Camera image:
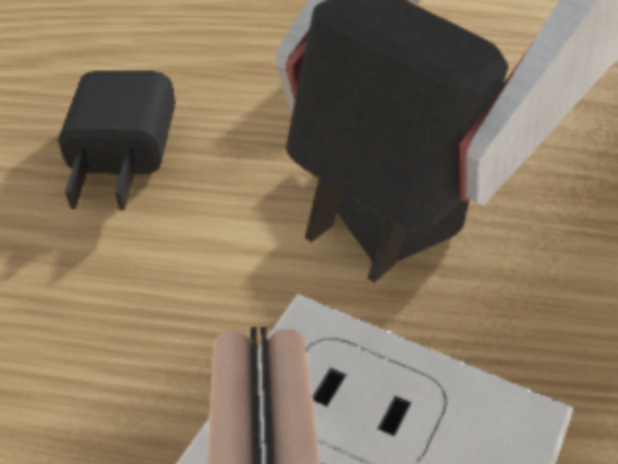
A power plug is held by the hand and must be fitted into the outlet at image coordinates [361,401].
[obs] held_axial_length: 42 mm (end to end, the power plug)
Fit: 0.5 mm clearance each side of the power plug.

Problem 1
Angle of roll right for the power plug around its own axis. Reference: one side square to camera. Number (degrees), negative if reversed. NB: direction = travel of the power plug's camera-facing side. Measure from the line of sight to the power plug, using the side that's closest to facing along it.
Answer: -24
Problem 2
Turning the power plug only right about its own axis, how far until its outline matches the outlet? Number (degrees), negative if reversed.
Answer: 11
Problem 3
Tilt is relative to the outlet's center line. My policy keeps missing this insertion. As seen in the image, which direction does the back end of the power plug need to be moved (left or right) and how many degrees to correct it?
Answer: Left, 6 degrees
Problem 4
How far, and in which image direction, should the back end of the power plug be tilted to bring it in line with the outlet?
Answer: 6° to the left
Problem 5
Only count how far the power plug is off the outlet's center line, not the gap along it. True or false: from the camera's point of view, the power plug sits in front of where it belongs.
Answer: False
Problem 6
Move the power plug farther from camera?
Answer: No
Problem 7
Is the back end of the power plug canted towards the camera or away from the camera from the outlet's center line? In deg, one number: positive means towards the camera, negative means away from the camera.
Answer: -3
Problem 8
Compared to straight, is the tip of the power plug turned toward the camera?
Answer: Yes
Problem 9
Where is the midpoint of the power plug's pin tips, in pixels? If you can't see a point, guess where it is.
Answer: (349, 253)
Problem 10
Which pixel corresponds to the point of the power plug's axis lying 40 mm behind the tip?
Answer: (410, 37)
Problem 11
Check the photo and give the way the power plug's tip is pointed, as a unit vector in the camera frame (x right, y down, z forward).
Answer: [-0.15, 0.71, 0.69]
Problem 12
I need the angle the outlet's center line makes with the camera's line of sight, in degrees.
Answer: 36 degrees
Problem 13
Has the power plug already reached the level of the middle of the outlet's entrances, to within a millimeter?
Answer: no
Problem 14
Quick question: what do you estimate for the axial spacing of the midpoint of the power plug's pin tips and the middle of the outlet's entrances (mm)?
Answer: 22.5 mm
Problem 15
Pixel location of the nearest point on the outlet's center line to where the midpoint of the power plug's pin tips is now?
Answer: (379, 316)
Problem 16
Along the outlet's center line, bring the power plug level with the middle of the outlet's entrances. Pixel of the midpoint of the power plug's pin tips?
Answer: (336, 340)
